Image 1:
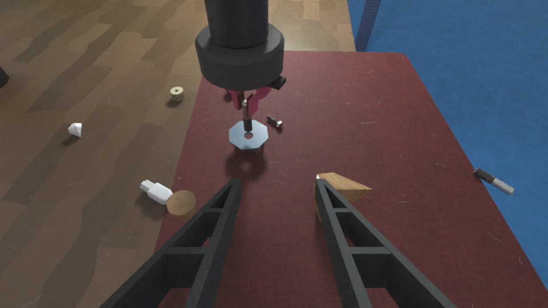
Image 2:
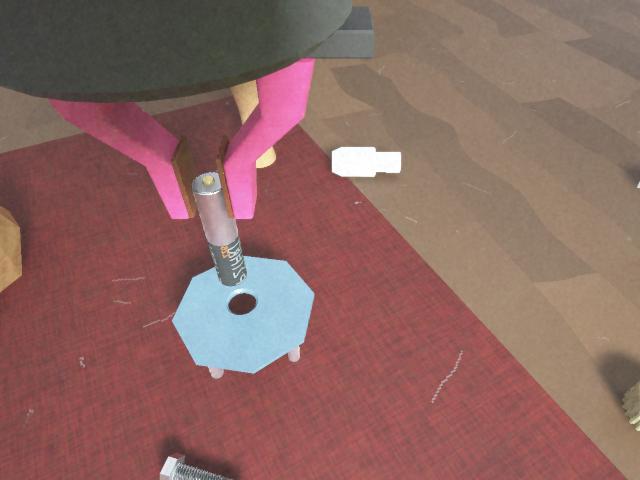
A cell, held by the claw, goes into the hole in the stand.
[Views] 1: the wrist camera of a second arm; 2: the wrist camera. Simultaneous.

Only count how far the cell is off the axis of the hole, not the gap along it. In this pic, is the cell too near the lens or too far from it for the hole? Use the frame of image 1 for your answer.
Too near

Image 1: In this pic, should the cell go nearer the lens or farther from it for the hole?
Farther
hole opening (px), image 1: (248, 135)
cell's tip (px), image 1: (248, 129)
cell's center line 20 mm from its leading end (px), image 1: (247, 117)
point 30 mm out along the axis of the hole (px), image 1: (247, 119)
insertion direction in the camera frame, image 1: [-0.03, 0.63, 0.78]
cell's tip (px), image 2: (232, 275)
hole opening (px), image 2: (241, 301)
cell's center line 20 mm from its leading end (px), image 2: (223, 238)
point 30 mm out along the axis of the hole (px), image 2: (228, 250)
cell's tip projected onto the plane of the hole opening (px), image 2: (238, 298)
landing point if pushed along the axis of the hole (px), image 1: (248, 136)
